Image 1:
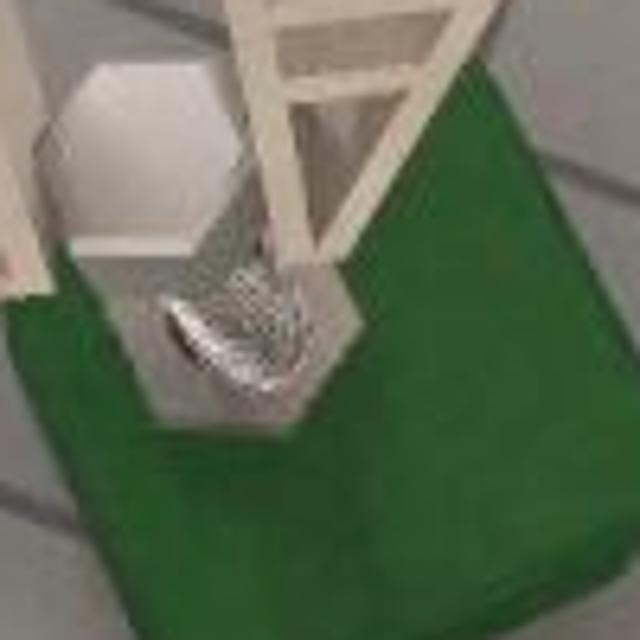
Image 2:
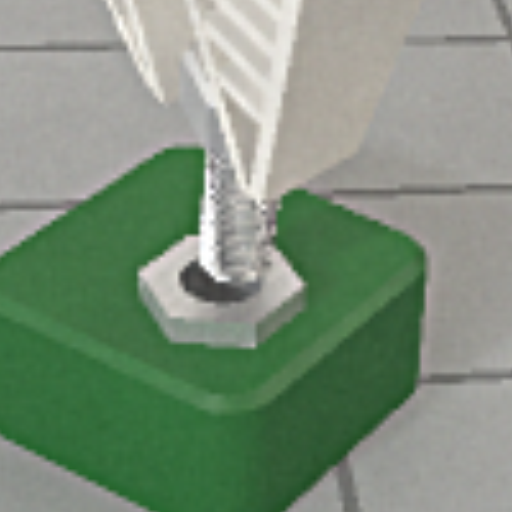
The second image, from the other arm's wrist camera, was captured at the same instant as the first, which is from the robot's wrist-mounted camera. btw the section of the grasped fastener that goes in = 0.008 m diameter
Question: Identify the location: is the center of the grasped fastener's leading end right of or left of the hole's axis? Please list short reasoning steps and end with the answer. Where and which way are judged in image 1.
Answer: Tip at [257, 339], hole at [234, 311]
Gap along the axis ≈ 1.1 mm
Pushed straight in, it lands at [256, 344]
Its miss has a component of 26.0 px right
Scale that way ≈ 14.81 px/mm
Offset = 26.0 / 14.81 = 1.8 mm
Answer: Right
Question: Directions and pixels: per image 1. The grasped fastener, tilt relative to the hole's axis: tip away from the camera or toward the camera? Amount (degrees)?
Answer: Toward, 3°
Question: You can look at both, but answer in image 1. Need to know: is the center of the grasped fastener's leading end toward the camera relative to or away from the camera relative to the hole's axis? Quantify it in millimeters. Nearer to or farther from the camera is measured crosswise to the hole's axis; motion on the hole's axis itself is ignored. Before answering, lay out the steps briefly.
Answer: Image 1: tip at [257, 339], hole at [234, 311]
Image 2: tip at [234, 257], hole at [222, 278]
Let g be the gap along the axis, d the offset away from image 1's camera, and s the offset to the right in image 1
s ≈ 1.8 mm
In image 1 it looks -1.7 mm out along the axis: 0.31 g + 0.95 d - 0.01 s = -1.7
In image 2 it looks 2.3 mm out along the axis: 0.81 g - 0.21 d + 0.55 s = 2.3
Solving: g = 1.1 mm, d = -2.1 mm
Answer: Toward, 2.1 mm
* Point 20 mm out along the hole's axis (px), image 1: [245, 211]
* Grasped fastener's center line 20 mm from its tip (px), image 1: [183, 221]
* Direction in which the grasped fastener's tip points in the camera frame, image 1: [0.18, 0.41, 0.90]
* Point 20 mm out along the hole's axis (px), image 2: [223, 119]
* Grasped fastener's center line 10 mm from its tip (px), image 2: [241, 197]
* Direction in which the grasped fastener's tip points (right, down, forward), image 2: [-0.21, 0.59, 0.78]
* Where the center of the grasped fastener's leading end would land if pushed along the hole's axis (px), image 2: [234, 265]
